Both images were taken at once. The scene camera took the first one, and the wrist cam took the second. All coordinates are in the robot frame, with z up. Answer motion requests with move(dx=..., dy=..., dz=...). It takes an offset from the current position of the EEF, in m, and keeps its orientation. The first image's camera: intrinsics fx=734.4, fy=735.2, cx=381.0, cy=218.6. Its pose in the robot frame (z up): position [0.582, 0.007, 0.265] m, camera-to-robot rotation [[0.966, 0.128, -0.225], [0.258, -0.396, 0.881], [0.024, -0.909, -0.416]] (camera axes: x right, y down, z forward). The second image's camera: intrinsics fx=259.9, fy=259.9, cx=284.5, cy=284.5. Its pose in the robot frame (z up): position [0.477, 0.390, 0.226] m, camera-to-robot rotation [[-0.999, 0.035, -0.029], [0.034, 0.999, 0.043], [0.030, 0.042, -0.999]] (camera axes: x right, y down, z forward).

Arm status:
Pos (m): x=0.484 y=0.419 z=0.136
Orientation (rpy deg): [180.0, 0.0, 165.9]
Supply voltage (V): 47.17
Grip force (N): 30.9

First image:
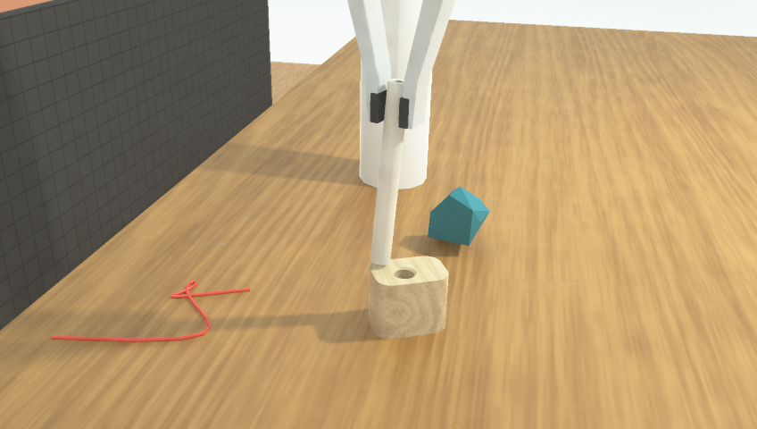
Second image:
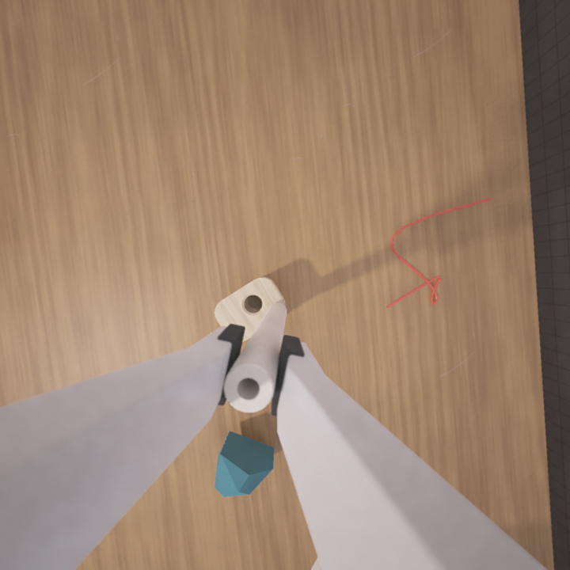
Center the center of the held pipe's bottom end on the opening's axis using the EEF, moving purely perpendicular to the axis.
move(dx=0.017, dy=-0.006, dz=0.000)
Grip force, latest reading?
30.9 N
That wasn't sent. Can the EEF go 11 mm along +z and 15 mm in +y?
move(dx=0.000, dy=0.015, dz=0.011)
